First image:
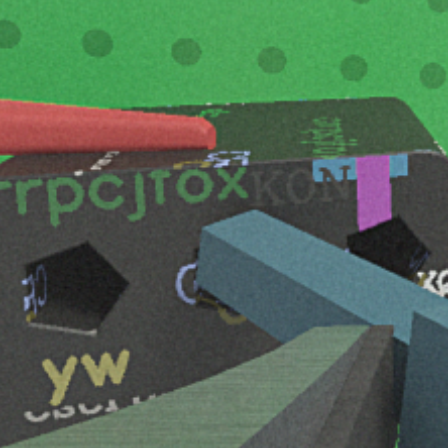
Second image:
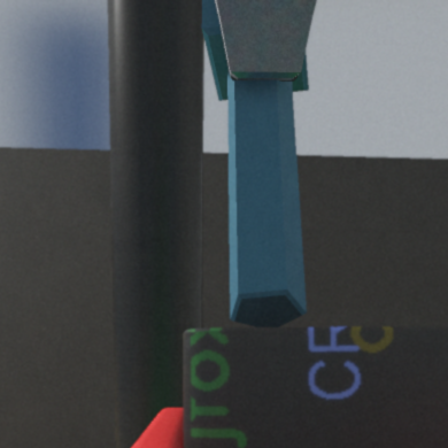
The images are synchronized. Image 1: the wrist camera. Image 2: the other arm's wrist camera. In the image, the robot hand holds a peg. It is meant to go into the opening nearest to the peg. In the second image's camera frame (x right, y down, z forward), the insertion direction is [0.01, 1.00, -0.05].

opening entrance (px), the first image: x=237, y=274
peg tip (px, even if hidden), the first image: x=235, y=251
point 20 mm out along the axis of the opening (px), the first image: x=224, y=327
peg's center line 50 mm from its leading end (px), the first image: x=437, y=367
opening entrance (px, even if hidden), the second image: x=298, y=341
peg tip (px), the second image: x=266, y=312
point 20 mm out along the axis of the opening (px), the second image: x=297, y=218
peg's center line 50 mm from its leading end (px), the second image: x=258, y=88
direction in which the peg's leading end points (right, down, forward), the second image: [0.02, 0.87, -0.50]
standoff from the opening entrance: 0.48 cm
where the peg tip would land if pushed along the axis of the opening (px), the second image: x=267, y=342
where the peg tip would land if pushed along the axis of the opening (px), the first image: x=237, y=241
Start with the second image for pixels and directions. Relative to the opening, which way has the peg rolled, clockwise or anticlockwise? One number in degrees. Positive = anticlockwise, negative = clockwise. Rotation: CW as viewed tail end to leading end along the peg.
-9.7
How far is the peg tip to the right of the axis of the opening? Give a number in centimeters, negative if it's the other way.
-0.51
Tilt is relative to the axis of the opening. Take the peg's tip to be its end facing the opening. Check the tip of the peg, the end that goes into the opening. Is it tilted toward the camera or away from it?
Toward the camera
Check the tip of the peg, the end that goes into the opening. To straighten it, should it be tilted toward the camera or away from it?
Away from it
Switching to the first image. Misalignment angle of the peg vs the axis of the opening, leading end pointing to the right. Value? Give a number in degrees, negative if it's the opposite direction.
-25.9
